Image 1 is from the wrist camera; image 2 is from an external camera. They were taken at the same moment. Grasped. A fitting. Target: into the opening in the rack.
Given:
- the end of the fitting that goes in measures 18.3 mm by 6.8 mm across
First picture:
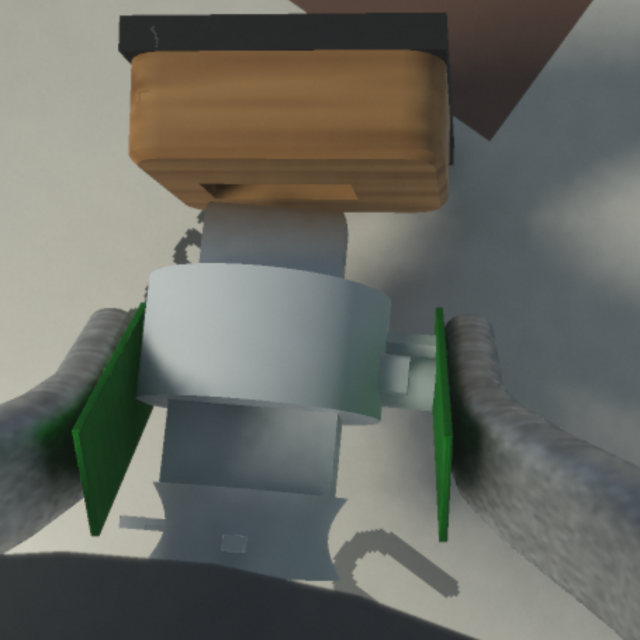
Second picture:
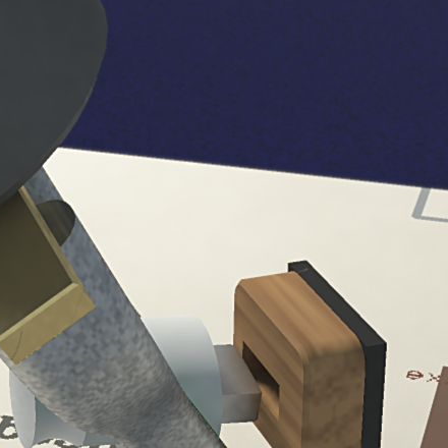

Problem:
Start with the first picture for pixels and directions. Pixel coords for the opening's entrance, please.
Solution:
(280, 191)
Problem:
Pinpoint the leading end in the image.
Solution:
(279, 214)
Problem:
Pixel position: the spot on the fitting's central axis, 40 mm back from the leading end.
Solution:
(248, 517)
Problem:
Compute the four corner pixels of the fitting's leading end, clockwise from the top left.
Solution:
(209, 201), (343, 212), (345, 227), (218, 216)
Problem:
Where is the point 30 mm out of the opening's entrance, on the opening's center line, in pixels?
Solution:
(274, 418)
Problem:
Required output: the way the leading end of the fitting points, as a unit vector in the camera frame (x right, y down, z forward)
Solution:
[0.08, -0.99, 0.12]
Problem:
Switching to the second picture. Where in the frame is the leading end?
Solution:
(246, 382)
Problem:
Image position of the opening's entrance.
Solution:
(260, 379)
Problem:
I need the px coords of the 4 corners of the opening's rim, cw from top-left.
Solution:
(242, 340), (279, 385), (278, 421), (241, 374)
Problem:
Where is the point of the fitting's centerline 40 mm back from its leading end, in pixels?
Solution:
(55, 392)
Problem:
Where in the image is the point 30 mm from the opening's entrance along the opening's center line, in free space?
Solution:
(120, 403)
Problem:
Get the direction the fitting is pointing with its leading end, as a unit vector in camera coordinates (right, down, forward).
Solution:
[0.97, -0.03, 0.24]
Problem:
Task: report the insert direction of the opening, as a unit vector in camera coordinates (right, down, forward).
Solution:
[0.96, -0.13, 0.25]
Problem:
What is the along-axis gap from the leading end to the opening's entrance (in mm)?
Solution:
3.0 mm
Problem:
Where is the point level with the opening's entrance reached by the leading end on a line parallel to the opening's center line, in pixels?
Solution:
(260, 379)
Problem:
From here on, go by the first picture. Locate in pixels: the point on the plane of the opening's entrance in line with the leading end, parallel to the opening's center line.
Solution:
(279, 191)
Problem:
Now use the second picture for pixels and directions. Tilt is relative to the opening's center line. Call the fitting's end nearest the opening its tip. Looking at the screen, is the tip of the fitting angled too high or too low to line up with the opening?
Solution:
Too low
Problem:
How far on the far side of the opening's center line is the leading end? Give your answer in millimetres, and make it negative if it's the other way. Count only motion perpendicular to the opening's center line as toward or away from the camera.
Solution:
0.1
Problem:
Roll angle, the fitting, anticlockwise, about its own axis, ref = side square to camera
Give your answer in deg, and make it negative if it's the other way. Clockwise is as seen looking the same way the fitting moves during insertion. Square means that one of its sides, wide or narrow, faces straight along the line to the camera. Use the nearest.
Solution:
-34
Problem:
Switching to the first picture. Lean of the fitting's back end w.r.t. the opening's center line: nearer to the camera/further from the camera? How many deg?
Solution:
nearer, 5°
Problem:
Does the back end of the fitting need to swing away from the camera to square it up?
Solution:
Yes
